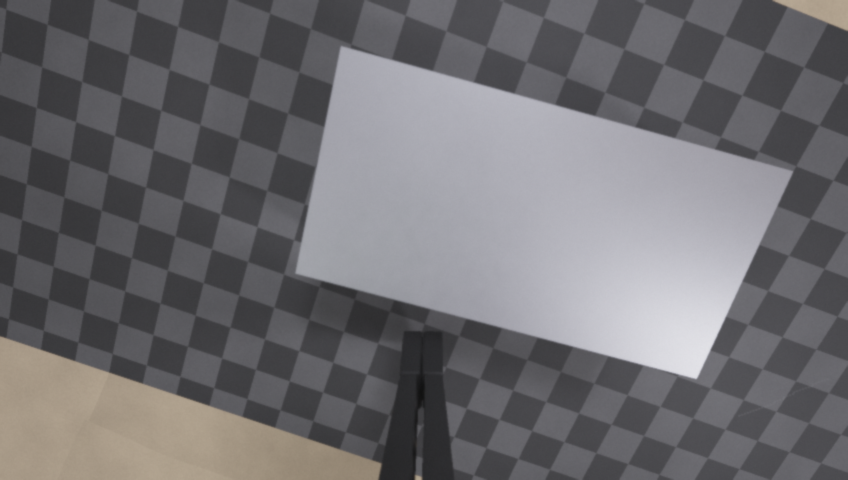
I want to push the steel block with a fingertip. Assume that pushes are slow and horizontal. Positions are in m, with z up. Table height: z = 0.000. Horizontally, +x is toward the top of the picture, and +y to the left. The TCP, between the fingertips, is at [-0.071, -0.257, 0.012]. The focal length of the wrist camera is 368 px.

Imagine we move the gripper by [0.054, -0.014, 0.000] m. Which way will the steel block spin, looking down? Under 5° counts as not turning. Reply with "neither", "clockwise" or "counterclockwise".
clockwise

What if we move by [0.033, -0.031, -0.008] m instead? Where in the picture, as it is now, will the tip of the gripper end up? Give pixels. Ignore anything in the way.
[515, 251]
